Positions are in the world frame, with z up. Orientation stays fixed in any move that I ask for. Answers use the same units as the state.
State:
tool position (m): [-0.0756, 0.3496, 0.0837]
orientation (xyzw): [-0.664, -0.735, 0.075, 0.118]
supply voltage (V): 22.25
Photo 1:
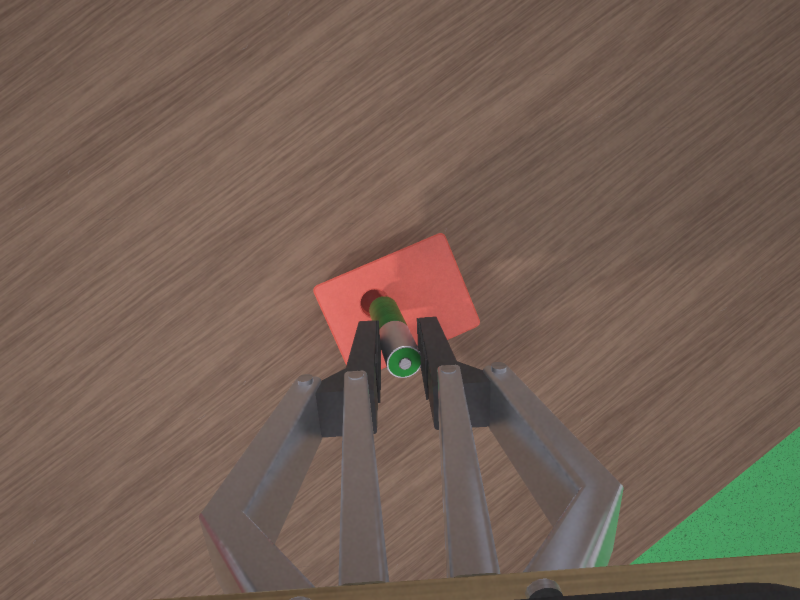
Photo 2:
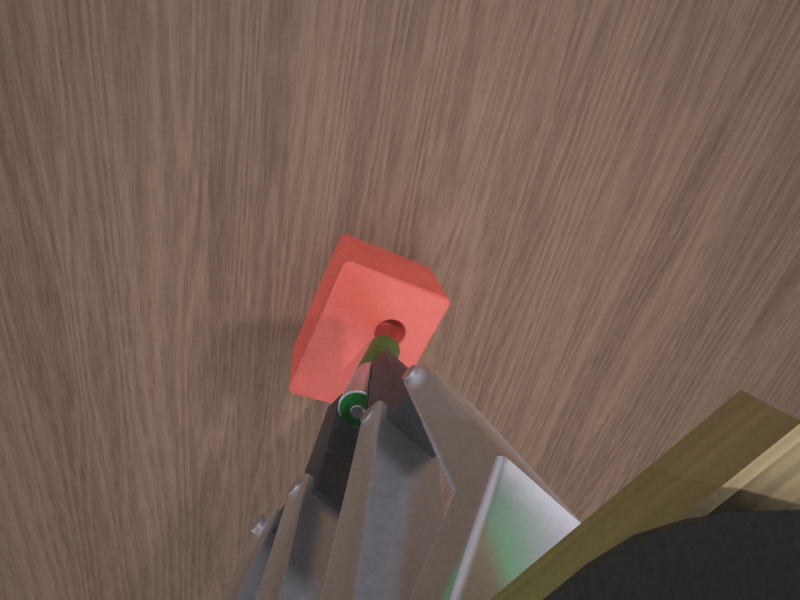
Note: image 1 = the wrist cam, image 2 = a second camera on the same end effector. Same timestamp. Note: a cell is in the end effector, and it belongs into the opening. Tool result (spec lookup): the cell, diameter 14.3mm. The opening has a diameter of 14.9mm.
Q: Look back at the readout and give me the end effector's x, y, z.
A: [-0.0756, 0.3496, 0.0837]
